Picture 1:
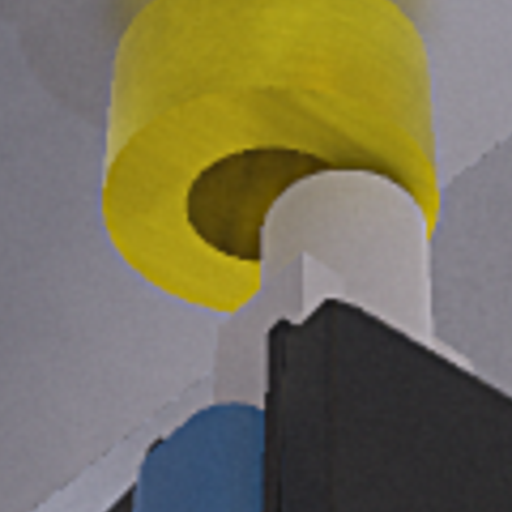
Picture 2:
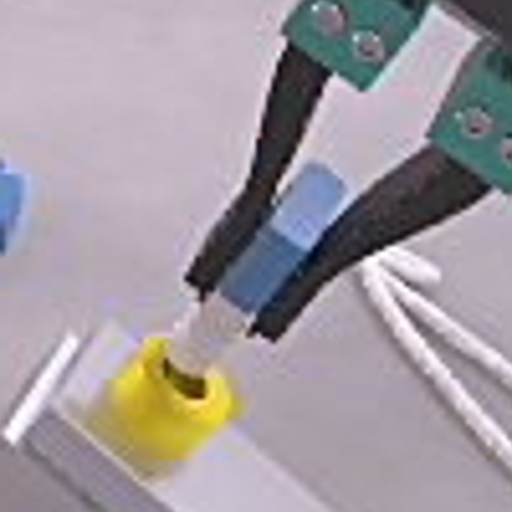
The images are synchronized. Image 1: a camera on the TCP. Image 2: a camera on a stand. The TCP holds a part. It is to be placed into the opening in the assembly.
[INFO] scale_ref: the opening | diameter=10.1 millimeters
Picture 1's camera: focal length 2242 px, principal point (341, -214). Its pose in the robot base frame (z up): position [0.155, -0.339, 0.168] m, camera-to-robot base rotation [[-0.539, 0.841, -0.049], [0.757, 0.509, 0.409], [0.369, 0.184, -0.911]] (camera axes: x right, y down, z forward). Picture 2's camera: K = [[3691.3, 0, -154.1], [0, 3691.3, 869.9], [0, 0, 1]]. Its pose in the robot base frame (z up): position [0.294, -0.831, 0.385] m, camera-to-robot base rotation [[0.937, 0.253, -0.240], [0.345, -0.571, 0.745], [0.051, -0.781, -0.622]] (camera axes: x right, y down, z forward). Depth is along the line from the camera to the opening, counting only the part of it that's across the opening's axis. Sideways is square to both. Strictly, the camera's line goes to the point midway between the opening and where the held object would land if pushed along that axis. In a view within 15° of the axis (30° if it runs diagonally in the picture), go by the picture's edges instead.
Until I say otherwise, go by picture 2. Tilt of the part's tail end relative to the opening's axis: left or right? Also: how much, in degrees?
left, 4°

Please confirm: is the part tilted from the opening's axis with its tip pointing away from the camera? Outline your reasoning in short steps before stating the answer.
Tip at (186, 355)
30 mm back along its center line: (274, 246)
If it were straight, that would be at (292, 248)
The difference has a component of 9.9 px toward the camera
At about 2.92 px/mm, that's 9.9 / 2.92 = 3.4 mm
Its tail end leans asin(3.4 / 30) = 7° that way, so its tip points away from the camera
=> yes

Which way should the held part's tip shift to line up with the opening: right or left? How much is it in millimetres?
right, 2.6 mm

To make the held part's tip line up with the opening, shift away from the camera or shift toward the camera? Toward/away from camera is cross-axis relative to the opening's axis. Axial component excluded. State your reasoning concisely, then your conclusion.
Picture 2: tip at (186, 355), opening at (185, 377)
Picture 1: tip at (344, 231), opening at (270, 206)
Let g be the gap along the axis, d the offset away from picture 2's camera, and s the offset to the right in picture 2
s ≈ -2.6 mm
In picture 2 it looks 2.9 mm out along the axis: 0.85 g + 0.53 d = 2.9
In picture 1 it looks 4.4 mm across the axis (right is positive): 0.68 d - 0.73 s = 4.4
Solving: g = 1.1 mm, d = 3.7 mm
=> toward
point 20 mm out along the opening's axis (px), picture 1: (269, 496)
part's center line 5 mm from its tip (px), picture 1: (345, 289)
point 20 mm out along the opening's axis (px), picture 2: (255, 307)
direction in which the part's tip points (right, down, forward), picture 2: [-0.44, 0.52, 0.74]
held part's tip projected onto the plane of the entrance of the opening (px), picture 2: (182, 359)
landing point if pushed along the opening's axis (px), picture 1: (344, 216)

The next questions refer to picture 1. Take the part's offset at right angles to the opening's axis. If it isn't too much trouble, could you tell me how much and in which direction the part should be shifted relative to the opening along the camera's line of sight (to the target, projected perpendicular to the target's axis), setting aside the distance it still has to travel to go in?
1.0 mm toward the camera

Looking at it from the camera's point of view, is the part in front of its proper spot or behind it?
behind
